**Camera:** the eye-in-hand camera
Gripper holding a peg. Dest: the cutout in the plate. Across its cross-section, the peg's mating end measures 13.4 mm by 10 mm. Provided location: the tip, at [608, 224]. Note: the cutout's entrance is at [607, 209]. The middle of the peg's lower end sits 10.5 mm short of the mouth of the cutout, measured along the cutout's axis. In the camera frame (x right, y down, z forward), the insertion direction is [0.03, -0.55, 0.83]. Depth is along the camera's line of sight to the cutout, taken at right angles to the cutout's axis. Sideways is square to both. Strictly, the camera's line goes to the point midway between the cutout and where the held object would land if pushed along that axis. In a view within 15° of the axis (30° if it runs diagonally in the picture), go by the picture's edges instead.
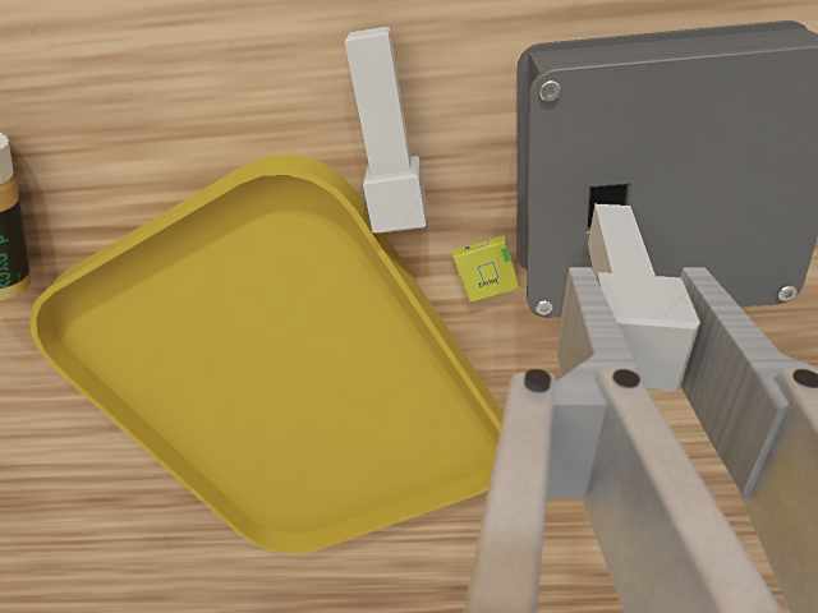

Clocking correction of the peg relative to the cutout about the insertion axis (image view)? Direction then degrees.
CCW 5 deg
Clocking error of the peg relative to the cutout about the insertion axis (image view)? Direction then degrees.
CW 5 deg
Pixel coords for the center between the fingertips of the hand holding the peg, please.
[627, 310]
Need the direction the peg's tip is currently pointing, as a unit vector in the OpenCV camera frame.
[0.14, -0.55, 0.82]
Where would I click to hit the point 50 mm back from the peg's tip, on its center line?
[634, 319]
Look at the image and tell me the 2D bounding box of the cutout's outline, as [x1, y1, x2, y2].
[587, 185, 629, 231]
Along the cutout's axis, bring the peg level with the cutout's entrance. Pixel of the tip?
[600, 209]
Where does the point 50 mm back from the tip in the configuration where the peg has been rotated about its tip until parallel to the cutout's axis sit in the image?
[656, 320]
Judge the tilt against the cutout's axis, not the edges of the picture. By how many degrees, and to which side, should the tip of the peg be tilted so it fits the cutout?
5° to the left
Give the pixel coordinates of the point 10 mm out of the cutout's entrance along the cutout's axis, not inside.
[615, 223]
